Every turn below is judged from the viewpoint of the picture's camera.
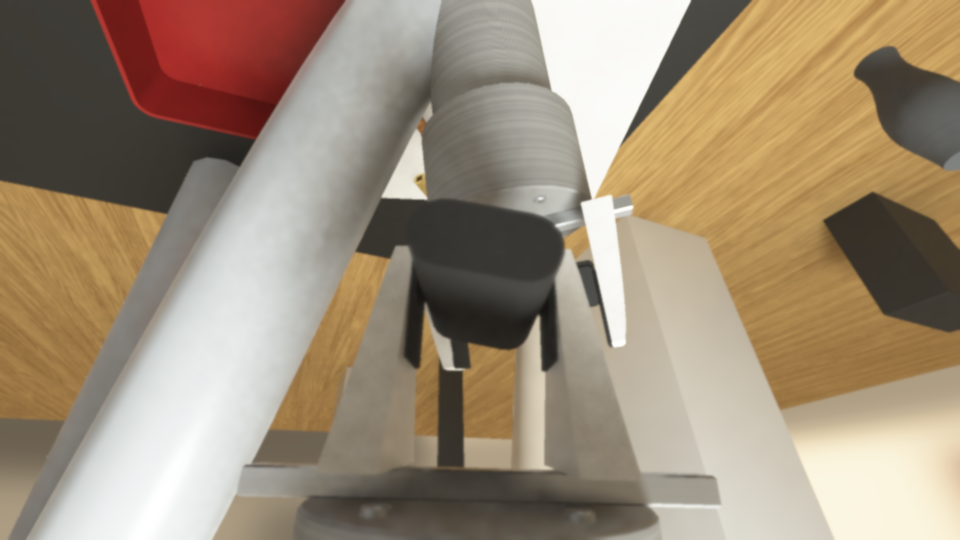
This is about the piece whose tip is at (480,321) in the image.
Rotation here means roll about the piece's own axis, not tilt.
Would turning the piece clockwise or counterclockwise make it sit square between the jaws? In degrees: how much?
Counterclockwise, 10.1°
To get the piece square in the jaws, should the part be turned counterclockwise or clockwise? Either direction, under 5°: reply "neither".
Counterclockwise
